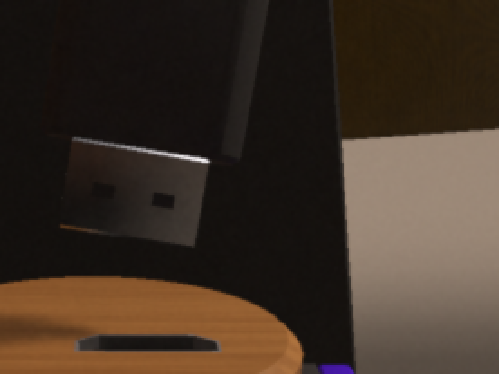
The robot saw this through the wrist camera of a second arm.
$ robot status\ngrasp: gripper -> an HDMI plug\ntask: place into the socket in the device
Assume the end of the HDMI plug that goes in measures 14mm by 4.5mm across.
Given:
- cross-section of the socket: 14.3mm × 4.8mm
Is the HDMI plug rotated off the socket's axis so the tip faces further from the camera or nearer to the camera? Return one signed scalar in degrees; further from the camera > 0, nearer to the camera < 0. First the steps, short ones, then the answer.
If it were straight, the HDMI plug would be seen about 76° from end-on
It's seen about 89° from end-on
Its rear end leans 89 - 76 = 13° further from the camera, so its tip points nearer to the camera
Final answer: -13
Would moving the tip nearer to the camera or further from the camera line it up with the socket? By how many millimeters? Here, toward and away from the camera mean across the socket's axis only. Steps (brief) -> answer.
Tip at (125, 237), socket at (147, 343)
Gap along the axis ≈ 9.9 mm
Pushed straight in, it lands at (124, 328)
Its miss has a component of 14.8 px further from the camera
Scale that way ≈ 3.05 px/mm
Offset = 14.8 / 3.05 = 4.9 mm
Final answer: 4.9 mm nearer
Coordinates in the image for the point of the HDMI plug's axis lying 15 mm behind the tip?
(149, 89)
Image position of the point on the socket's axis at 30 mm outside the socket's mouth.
(153, 37)
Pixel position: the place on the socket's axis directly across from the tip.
(149, 249)
